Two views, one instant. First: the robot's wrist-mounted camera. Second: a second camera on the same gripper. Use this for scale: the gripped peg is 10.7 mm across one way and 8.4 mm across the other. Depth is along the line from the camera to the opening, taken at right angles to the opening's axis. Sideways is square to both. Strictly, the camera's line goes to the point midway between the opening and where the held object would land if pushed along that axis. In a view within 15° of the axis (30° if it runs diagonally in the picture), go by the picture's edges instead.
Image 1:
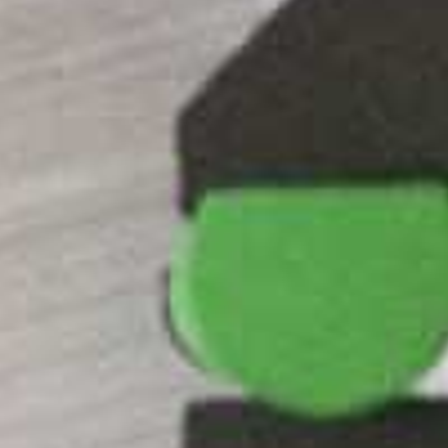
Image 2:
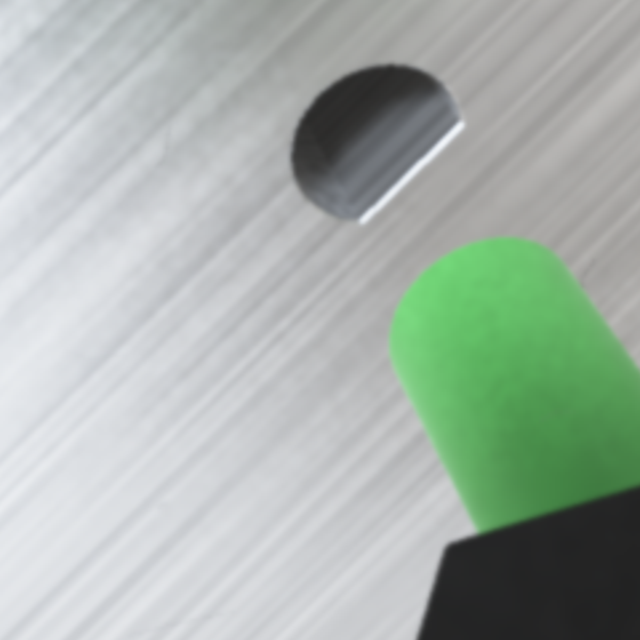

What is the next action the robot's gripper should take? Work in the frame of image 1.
Twist the gripped peg 13 deg anticlockwise, as seen from its rear end. Then slide it straight in.
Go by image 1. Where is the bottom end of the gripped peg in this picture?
(259, 293)
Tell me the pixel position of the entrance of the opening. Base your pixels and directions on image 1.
(244, 296)
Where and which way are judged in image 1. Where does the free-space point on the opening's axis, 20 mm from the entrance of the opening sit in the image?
(258, 291)
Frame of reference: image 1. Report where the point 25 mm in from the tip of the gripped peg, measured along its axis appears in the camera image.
(284, 285)
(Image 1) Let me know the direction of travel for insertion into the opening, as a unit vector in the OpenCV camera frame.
[0.08, -0.03, 1.00]
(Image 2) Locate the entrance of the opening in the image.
(378, 145)
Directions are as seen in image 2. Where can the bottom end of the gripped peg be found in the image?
(482, 320)
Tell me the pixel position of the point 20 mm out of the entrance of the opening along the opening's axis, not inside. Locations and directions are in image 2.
(486, 323)
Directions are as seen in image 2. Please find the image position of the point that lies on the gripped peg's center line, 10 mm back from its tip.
(551, 433)
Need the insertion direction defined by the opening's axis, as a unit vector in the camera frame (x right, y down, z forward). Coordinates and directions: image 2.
[-0.39, -0.39, 0.84]
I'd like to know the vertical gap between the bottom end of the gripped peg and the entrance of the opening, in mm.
19.7 mm
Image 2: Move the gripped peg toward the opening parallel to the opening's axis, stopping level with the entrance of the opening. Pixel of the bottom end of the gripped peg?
(376, 144)
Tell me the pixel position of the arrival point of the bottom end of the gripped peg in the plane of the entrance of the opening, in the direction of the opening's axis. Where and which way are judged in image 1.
(245, 298)
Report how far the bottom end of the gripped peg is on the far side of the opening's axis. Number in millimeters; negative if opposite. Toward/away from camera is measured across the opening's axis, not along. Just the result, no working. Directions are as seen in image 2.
-0.1
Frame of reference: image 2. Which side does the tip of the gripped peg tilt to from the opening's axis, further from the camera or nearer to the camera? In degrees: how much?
0 deg
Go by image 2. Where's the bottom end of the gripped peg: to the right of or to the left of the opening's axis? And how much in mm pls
Left, 0.1 mm
